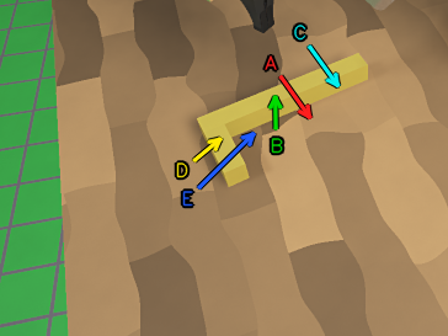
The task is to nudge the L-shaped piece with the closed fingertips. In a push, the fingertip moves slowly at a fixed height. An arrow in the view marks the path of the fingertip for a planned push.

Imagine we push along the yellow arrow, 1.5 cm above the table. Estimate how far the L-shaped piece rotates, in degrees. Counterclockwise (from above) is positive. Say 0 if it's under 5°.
0
